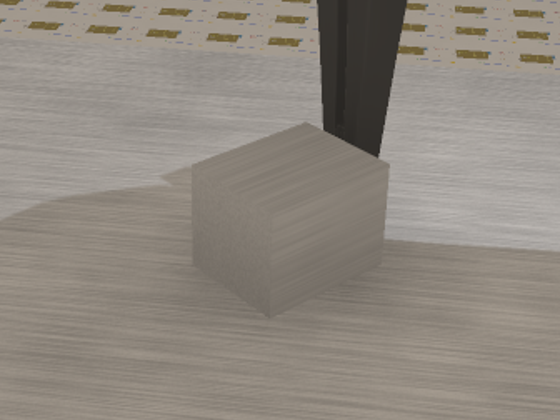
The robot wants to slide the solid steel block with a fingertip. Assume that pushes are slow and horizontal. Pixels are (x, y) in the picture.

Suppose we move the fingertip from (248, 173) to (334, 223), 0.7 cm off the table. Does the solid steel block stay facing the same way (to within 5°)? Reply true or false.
false

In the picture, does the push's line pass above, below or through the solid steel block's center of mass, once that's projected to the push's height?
Above it

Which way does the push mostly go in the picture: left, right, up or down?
right
